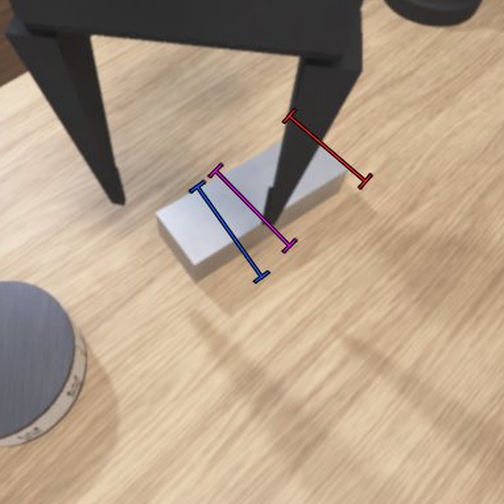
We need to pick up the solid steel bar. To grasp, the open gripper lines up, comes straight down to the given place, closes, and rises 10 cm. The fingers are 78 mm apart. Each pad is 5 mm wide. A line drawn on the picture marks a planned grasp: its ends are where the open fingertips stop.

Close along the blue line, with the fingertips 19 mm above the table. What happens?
It swings in the fingers, since they grip too far from its center of mass.
